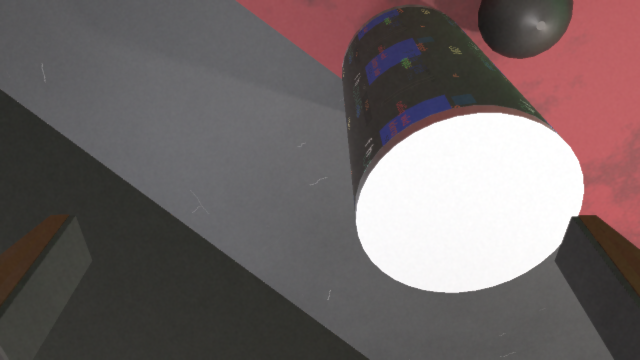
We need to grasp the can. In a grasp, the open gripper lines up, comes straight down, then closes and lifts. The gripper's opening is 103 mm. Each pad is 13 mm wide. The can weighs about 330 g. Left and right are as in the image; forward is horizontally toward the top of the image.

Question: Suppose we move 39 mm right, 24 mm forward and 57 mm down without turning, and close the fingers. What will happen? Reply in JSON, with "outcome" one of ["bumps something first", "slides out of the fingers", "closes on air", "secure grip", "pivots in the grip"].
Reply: {"outcome": "closes on air"}

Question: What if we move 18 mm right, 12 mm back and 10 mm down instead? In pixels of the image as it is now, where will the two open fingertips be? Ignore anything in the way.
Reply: (188, 248) and (603, 248)

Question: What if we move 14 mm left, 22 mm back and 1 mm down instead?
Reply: (55, 303) and (475, 304)

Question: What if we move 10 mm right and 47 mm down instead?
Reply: (185, 135) and (525, 135)
